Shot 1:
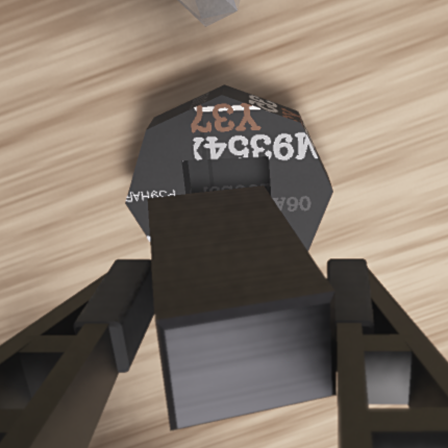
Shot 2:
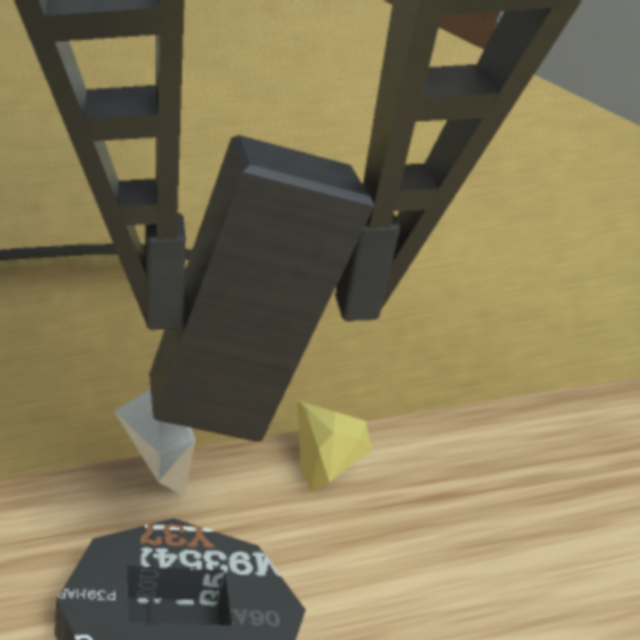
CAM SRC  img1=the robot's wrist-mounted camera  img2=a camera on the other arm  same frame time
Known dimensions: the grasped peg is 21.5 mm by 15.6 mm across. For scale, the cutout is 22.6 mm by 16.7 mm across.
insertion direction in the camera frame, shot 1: [-0.11, -0.40, 0.91]
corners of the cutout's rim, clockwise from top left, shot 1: [181, 160], [268, 156], [272, 213], [188, 218]
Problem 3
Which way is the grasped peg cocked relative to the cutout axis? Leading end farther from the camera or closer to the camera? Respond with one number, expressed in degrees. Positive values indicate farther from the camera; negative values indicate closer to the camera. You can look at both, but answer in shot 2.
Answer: -6
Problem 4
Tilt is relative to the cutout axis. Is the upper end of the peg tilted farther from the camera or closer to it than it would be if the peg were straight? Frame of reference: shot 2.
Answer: farther
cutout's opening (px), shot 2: [178, 594]
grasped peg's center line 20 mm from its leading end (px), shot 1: [224, 271]
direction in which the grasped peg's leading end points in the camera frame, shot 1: [-0.30, -0.33, 0.90]
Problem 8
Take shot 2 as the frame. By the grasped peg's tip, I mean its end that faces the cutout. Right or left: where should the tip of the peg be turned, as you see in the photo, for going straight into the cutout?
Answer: right
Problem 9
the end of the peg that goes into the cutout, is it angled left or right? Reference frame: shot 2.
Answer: left
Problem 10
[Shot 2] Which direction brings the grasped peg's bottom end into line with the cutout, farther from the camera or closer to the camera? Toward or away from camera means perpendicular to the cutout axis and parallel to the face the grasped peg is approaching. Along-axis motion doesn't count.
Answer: closer
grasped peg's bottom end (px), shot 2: [202, 411]
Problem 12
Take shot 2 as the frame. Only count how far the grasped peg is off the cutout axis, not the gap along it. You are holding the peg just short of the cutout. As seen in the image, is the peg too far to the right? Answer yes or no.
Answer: No
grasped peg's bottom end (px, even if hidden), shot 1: [210, 228]
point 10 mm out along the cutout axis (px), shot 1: [226, 202]
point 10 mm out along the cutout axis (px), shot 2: [184, 564]
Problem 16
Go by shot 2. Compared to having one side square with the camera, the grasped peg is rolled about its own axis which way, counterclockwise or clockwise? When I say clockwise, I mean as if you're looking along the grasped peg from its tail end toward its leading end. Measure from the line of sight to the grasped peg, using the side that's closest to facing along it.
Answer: counterclockwise
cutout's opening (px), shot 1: [228, 188]
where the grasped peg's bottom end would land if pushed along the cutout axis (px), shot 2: [172, 566]
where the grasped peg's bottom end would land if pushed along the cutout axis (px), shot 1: [222, 156]
